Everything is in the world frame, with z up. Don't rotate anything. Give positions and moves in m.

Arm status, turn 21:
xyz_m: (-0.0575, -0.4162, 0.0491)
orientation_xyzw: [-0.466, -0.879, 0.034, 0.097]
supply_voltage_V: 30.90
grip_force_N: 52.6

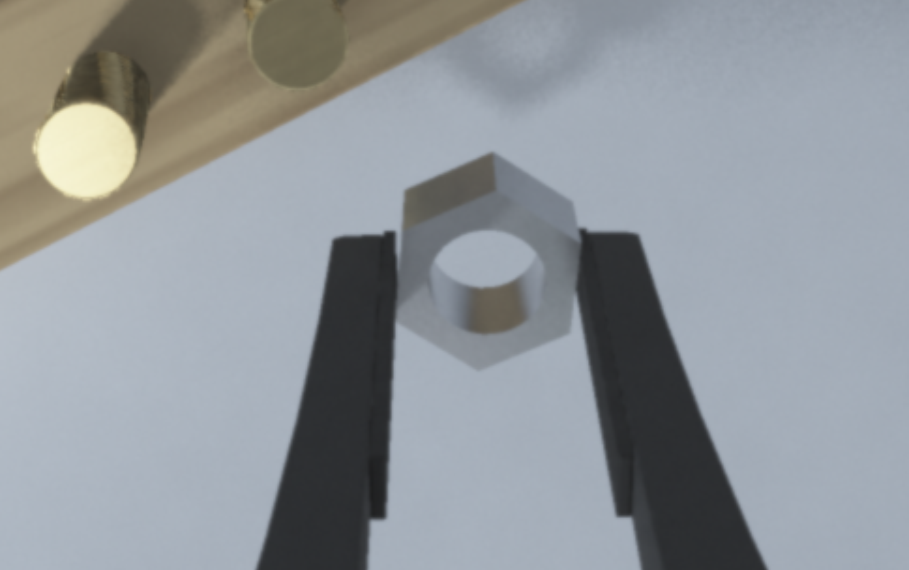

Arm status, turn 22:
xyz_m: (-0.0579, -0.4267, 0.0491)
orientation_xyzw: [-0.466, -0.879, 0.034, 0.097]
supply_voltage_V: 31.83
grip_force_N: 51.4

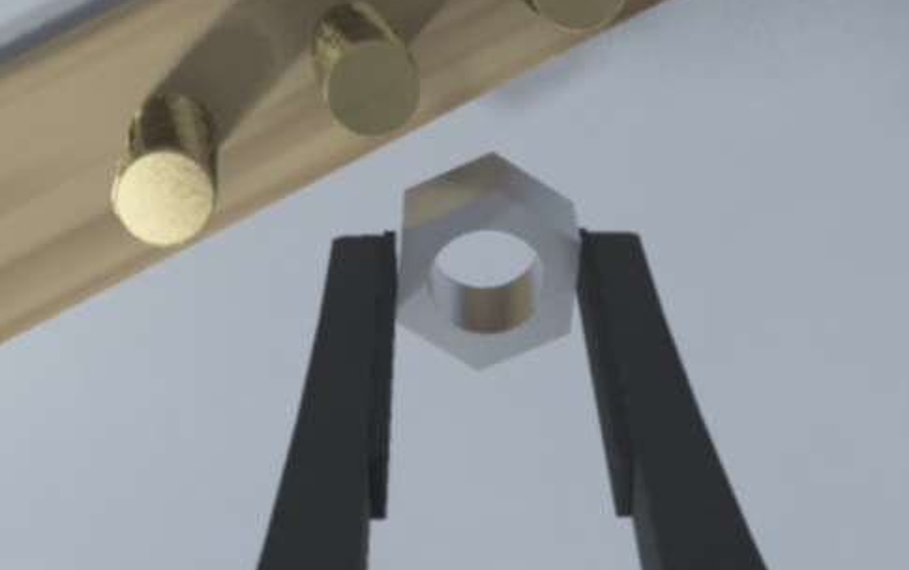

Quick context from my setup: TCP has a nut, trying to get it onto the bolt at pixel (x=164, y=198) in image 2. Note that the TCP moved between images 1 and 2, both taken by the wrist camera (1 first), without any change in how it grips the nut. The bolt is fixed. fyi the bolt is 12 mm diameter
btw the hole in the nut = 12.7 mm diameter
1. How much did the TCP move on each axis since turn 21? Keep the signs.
(-0.0004, -0.0105, 0.0000)
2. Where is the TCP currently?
(-0.0579, -0.4267, 0.0491)
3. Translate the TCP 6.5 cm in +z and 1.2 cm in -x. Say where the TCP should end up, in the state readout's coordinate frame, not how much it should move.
(-0.0699, -0.4267, 0.1141)
